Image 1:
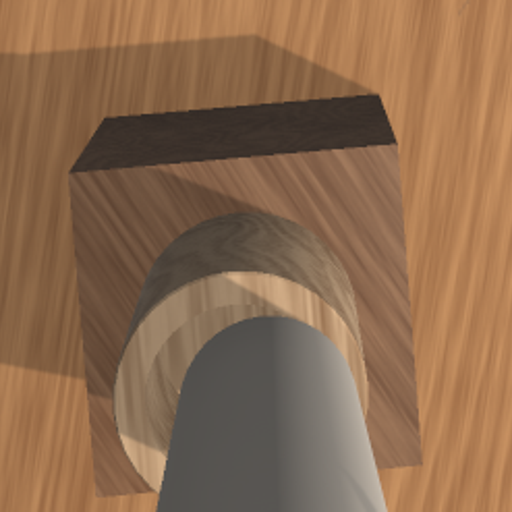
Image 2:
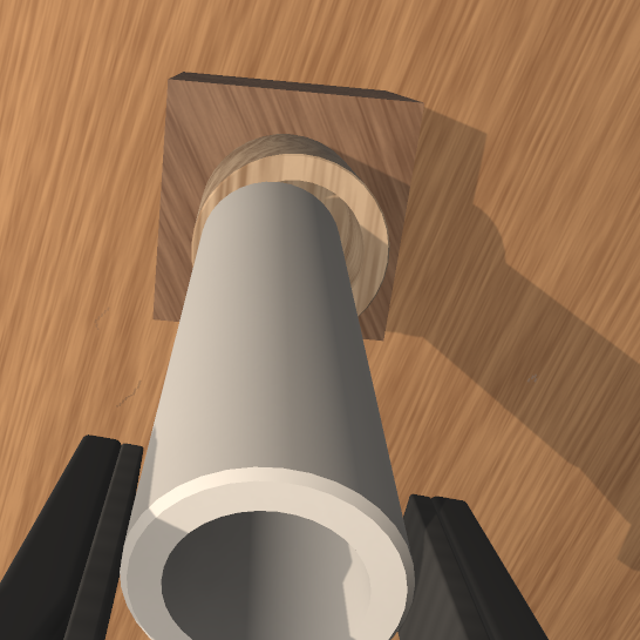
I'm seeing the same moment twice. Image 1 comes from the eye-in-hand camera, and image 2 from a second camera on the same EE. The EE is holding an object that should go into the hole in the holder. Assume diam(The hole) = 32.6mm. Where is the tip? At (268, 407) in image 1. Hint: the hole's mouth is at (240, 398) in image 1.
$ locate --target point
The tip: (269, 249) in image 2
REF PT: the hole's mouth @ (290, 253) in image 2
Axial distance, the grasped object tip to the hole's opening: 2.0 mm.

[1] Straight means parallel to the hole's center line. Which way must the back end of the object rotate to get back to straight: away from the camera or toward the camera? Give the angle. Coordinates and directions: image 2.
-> Toward the camera, 6°
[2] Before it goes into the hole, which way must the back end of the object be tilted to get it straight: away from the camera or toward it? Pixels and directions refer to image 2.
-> The back end must be tilted 6° toward the camera.
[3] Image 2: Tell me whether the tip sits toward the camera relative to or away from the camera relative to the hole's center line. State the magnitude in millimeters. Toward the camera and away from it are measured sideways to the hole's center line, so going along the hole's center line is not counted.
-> toward, 2.4 mm
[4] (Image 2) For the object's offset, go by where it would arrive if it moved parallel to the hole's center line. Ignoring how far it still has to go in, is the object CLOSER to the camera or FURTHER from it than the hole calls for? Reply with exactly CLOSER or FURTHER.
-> CLOSER
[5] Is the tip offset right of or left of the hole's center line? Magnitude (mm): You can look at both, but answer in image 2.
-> left, 4.1 mm
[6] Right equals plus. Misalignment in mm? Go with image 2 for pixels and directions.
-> -4.1 mm
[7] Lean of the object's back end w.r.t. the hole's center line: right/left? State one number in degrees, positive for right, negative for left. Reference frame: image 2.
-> -4
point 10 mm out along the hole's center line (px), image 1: (238, 424)
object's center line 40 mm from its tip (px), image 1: (270, 497)
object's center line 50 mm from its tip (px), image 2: (268, 370)
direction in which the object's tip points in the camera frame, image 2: [0.07, -0.42, 0.90]
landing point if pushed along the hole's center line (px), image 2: (269, 246)
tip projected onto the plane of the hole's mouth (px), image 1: (268, 402)
